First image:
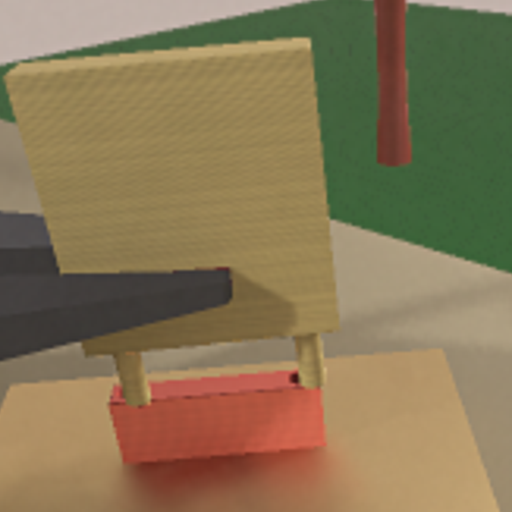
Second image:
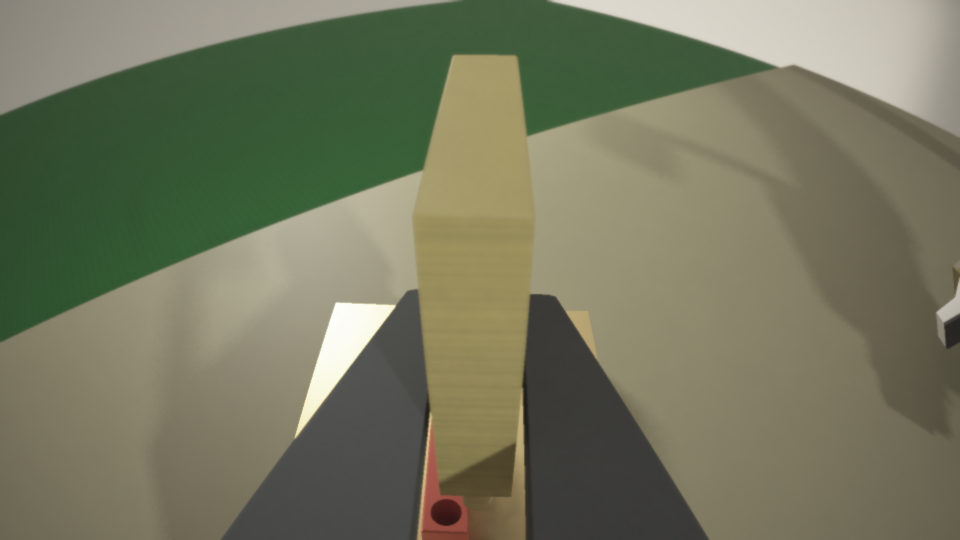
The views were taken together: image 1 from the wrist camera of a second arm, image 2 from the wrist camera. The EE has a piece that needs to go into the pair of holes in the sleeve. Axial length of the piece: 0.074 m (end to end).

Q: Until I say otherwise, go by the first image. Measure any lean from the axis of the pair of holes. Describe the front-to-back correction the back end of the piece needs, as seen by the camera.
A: Leaning toward the camera

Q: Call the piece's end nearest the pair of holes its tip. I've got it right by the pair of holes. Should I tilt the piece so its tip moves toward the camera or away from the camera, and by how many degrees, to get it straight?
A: Tip away from the camera, 2°

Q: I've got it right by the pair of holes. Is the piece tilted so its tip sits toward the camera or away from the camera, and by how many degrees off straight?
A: Tip toward the camera, 2°

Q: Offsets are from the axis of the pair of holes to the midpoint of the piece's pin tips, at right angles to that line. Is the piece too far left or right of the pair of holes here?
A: right

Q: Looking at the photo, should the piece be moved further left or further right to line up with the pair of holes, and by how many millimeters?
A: Further left, 2.3 mm

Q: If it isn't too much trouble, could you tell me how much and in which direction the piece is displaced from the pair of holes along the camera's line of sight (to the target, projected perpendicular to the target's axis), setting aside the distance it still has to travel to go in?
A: 6.9 mm toward the camera

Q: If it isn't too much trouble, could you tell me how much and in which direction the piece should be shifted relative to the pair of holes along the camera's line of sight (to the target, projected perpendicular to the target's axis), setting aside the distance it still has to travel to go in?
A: 6.9 mm away from the camera

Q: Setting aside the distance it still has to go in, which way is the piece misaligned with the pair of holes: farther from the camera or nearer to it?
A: Nearer
